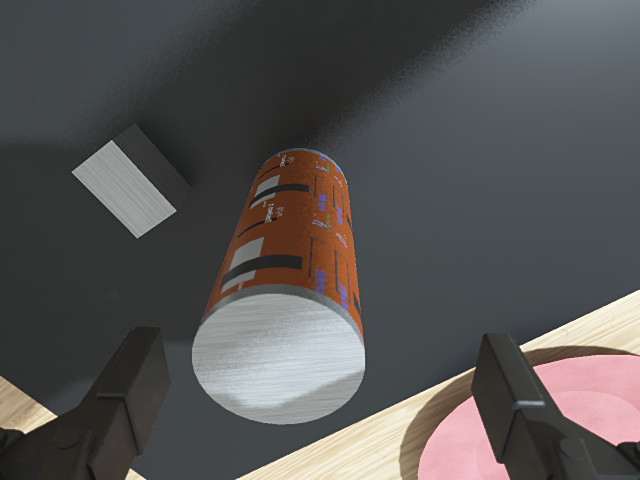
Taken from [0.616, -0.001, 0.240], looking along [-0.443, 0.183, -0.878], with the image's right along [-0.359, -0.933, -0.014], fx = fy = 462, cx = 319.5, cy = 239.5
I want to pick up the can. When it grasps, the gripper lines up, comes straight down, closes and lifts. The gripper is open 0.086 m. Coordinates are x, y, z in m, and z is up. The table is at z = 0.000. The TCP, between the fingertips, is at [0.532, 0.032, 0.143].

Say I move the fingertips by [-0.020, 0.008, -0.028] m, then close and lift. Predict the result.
It's held firmly, and lifts cleanly.
